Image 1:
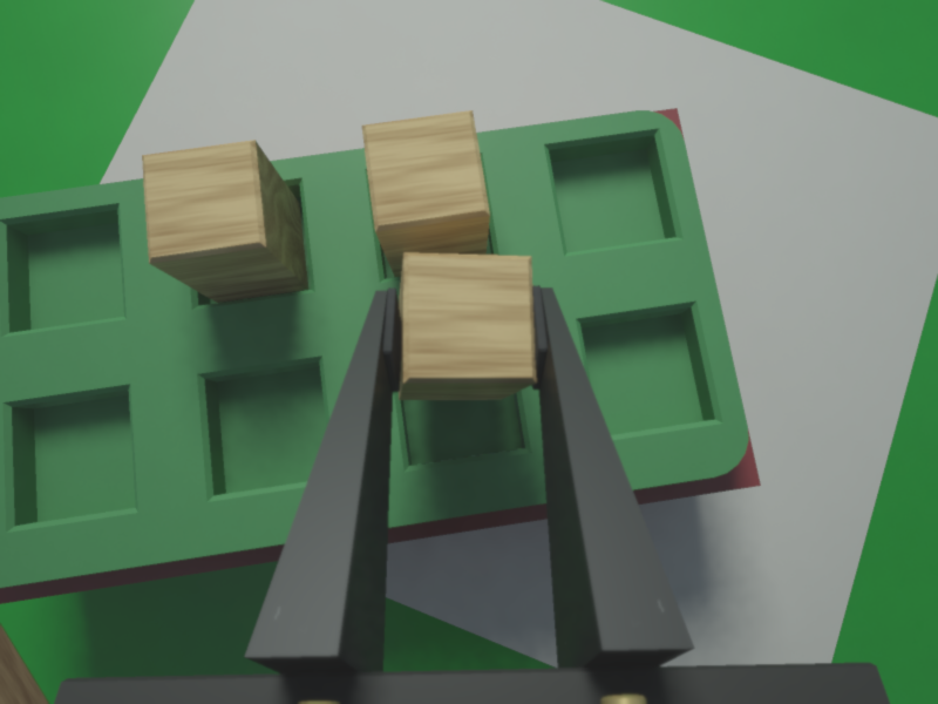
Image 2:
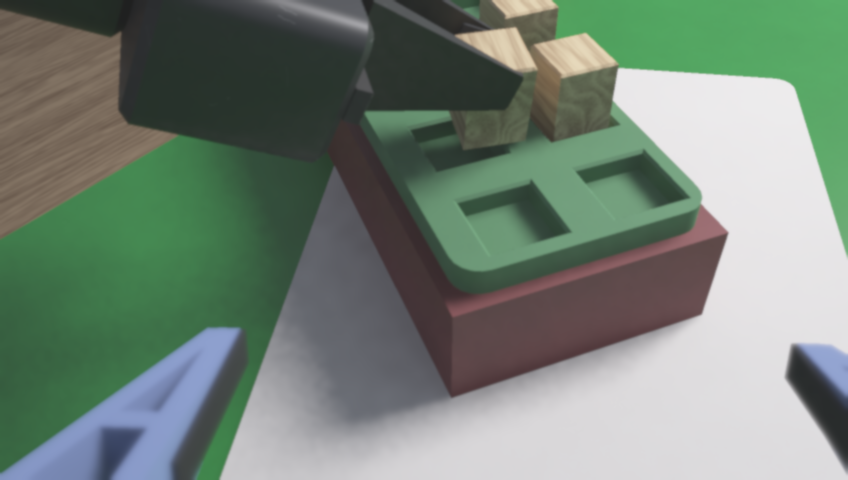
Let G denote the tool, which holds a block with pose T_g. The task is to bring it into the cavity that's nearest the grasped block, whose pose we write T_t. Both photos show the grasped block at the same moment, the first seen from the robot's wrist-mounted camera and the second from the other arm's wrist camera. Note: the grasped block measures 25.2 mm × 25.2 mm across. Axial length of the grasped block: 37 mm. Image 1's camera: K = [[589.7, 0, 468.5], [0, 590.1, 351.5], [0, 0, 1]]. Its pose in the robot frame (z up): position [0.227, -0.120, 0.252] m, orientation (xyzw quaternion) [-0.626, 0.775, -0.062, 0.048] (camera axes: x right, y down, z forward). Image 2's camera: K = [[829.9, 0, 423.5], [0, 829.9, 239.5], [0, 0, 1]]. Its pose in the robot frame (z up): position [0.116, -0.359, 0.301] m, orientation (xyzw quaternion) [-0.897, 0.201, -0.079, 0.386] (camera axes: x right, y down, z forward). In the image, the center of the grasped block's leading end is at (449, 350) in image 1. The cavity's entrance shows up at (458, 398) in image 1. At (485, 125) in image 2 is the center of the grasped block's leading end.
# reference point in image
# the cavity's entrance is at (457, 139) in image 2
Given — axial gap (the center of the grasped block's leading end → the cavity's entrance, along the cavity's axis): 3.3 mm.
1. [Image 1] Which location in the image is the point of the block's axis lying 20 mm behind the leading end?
(459, 334)

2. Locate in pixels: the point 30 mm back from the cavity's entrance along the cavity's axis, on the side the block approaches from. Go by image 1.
(456, 387)

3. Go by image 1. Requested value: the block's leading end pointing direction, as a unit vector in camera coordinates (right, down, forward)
[-0.14, 0.17, 0.98]

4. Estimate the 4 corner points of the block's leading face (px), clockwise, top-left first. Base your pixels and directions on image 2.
(449, 109), (504, 102), (521, 141), (464, 149)

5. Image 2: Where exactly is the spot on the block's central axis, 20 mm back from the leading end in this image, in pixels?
(489, 86)

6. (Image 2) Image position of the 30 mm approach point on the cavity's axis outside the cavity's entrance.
(458, 74)

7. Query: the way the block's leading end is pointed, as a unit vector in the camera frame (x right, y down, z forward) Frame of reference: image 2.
[-0.03, 0.63, 0.78]

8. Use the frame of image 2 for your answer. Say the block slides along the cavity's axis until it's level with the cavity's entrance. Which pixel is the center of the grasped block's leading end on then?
(484, 131)

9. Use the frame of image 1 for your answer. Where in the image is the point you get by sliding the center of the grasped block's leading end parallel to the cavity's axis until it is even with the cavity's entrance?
(449, 352)

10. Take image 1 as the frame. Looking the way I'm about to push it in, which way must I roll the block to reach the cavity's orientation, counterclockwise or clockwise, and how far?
Counterclockwise, 8°.

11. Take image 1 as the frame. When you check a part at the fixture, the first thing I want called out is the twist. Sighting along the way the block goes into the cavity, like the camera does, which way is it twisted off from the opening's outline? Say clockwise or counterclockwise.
clockwise

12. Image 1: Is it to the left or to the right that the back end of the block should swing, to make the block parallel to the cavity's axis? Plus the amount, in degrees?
8° left

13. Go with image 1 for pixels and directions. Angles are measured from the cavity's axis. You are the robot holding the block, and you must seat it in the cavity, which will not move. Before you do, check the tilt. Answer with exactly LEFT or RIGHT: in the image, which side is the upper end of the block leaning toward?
RIGHT

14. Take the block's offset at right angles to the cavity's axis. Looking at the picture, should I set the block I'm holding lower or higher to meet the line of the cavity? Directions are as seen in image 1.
lower

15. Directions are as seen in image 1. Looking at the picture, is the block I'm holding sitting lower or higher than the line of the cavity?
higher

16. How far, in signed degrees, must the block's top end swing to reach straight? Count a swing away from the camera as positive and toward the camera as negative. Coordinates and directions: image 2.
+7°

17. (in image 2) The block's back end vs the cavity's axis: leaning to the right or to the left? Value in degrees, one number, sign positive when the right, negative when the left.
+3

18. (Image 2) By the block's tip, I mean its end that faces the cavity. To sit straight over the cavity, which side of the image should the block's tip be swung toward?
Right
